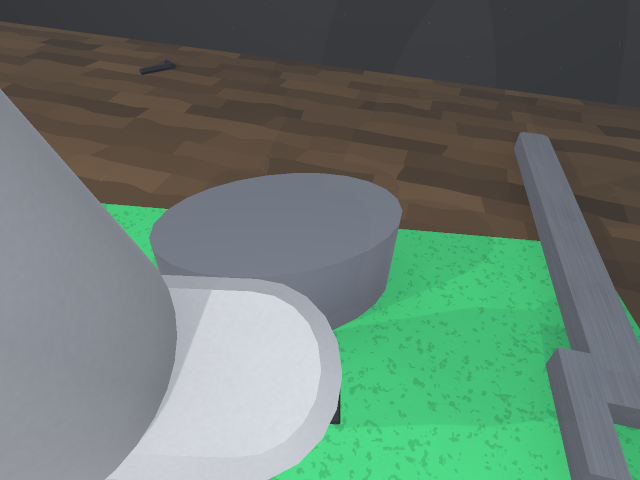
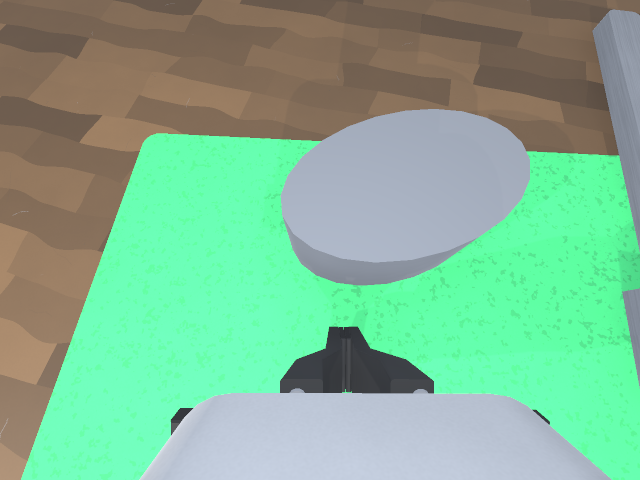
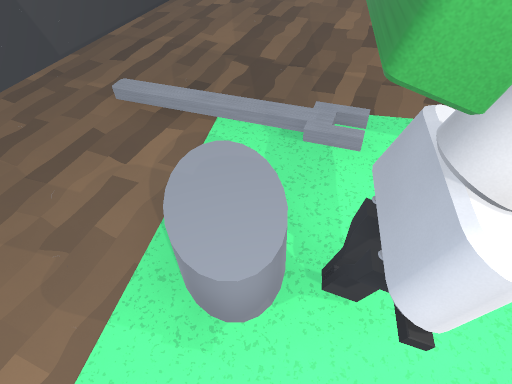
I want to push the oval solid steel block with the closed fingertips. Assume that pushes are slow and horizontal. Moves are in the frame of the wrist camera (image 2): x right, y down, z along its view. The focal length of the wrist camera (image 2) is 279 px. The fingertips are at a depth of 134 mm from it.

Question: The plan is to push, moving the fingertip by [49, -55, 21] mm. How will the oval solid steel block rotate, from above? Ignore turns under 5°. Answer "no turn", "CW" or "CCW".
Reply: CCW

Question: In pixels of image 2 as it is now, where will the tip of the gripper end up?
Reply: [429, 236]

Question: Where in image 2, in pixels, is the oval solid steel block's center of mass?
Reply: [395, 201]
